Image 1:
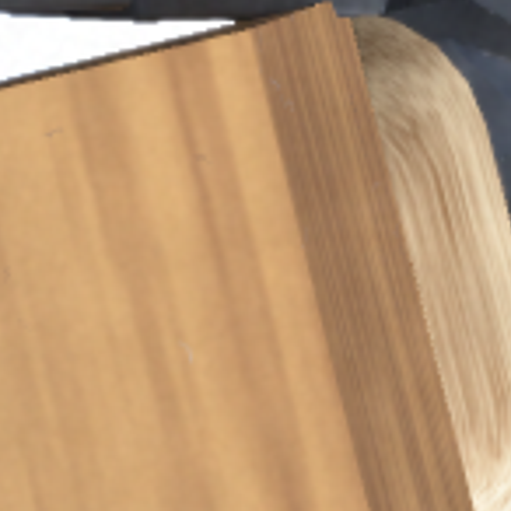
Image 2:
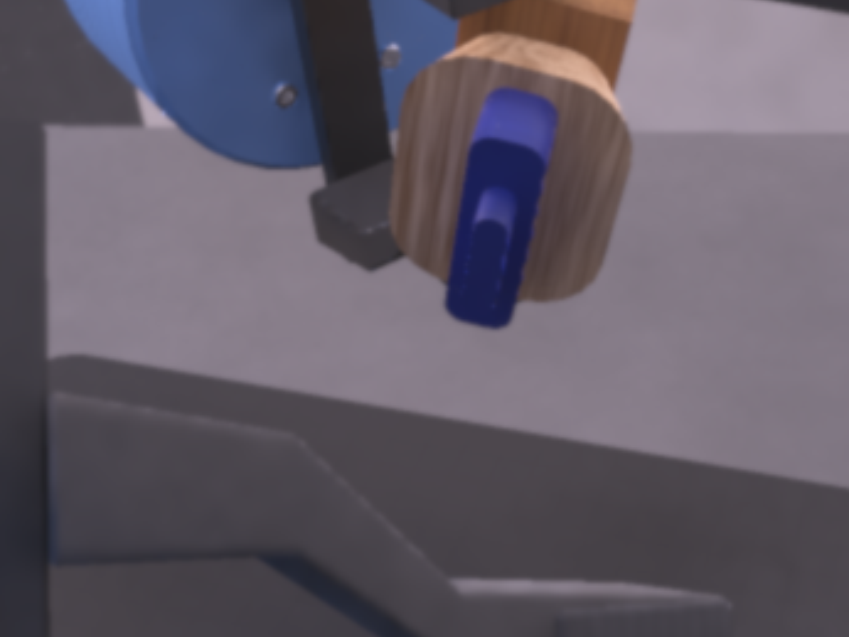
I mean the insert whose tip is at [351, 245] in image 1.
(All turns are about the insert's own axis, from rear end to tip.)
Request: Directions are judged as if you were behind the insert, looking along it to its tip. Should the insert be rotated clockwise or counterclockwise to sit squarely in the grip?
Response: clockwise

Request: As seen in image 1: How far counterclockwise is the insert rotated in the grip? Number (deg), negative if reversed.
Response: +13

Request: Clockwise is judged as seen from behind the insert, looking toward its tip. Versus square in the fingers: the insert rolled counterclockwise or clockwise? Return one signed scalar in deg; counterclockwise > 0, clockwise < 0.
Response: +13

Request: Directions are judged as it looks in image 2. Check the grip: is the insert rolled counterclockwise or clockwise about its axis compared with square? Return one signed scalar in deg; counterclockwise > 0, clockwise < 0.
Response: -13
